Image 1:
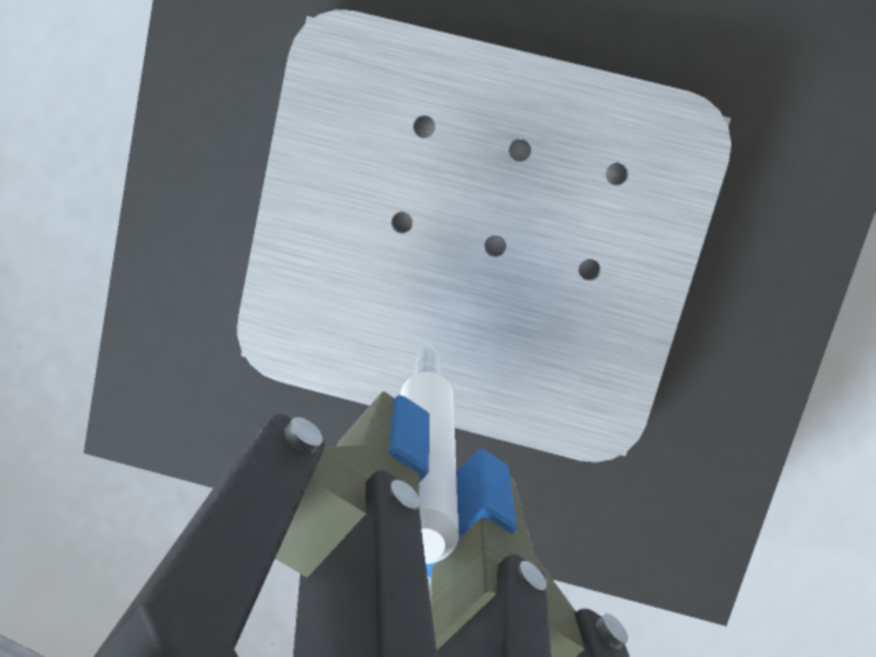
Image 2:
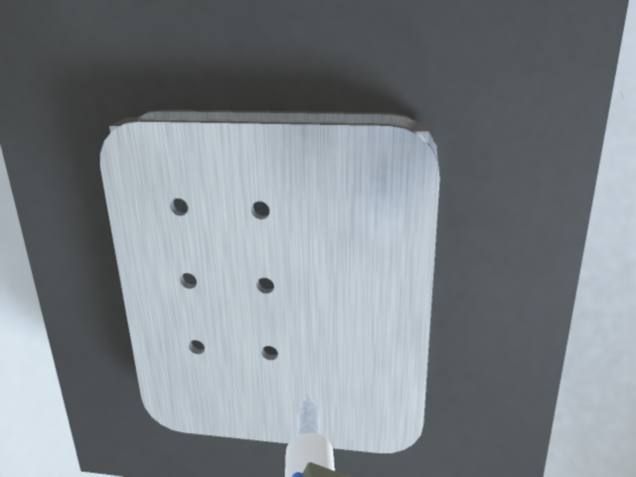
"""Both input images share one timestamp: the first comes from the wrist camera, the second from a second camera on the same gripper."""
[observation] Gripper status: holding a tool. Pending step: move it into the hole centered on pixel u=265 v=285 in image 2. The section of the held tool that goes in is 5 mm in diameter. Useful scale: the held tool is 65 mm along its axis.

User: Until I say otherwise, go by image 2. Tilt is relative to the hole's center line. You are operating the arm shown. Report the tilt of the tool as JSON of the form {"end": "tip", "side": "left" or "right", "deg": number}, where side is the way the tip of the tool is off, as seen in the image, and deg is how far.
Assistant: {"end": "tip", "side": "left", "deg": 7.6}
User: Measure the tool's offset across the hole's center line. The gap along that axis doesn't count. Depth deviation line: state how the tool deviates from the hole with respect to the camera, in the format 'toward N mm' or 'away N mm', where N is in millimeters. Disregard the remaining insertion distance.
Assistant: away 2 mm
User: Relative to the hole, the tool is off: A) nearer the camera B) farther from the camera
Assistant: B
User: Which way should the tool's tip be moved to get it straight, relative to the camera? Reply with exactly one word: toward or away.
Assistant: toward
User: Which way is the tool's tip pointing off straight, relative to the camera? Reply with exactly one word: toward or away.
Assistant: away
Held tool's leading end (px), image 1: [428, 344]
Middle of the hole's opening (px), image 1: [495, 246]
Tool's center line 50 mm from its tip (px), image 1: [425, 481]
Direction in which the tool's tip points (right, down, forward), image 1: [0.00, -0.40, 0.91]
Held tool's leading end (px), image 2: [308, 396]
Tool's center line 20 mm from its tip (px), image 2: [309, 446]
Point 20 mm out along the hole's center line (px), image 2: [247, 320]
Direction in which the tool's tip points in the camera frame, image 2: [-0.03, -0.26, 0.96]
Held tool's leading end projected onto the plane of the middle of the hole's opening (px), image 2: [329, 315]
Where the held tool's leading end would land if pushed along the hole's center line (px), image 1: [443, 311]
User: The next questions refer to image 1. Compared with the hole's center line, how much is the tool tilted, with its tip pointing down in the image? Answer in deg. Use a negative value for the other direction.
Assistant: -12.7
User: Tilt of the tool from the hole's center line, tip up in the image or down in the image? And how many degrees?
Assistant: Up, 12.7°
